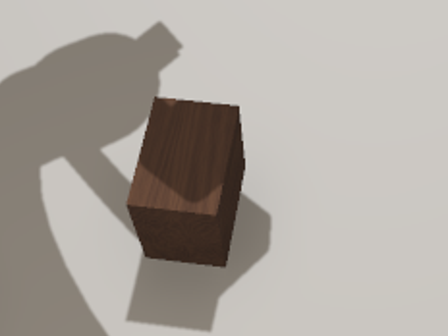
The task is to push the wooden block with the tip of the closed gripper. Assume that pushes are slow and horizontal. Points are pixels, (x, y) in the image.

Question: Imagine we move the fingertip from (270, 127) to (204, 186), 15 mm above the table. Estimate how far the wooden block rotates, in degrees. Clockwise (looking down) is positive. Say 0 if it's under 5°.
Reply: 0
